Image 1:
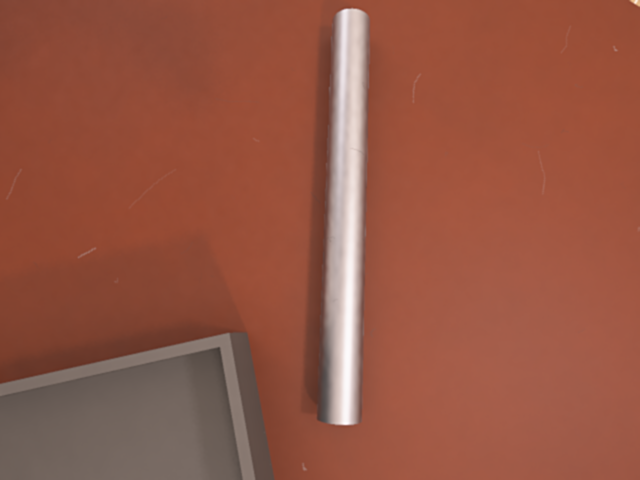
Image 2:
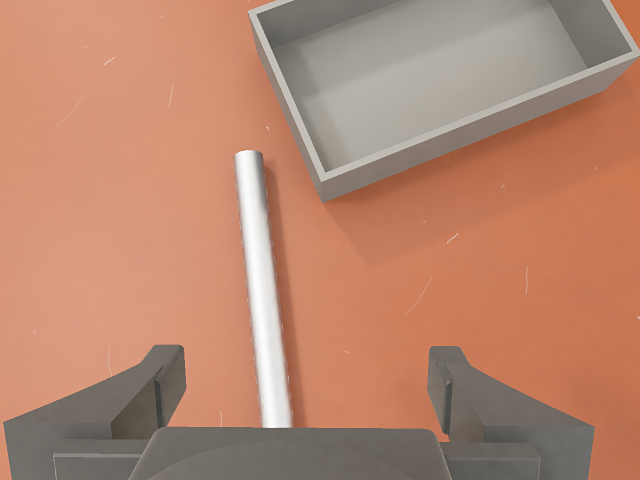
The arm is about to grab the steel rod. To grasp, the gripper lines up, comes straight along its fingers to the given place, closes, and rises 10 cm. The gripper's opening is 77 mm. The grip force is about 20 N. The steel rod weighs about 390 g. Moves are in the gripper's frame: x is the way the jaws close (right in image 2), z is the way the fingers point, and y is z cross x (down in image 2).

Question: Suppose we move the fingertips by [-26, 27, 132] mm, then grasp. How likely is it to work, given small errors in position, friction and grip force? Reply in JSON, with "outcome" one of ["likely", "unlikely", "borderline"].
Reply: {"outcome": "likely"}

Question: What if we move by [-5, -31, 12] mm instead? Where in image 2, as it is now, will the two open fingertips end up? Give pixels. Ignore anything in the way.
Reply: [173, 263] and [408, 264]

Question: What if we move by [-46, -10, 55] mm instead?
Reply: [111, 284] and [294, 284]

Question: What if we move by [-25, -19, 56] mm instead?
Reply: [158, 262] and [343, 263]

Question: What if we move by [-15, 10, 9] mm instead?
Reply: [150, 382] and [377, 383]

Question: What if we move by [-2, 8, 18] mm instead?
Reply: [193, 366] and [410, 367]

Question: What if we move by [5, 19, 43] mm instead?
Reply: [229, 362] and [418, 363]

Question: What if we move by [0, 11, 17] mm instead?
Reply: [199, 373] and [417, 375]
